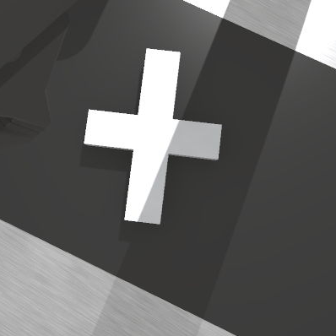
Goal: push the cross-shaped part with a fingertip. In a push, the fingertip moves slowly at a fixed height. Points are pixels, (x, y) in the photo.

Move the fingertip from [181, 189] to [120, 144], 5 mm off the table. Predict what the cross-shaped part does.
It slides, and turns clockwise by about 40° (seen from above).
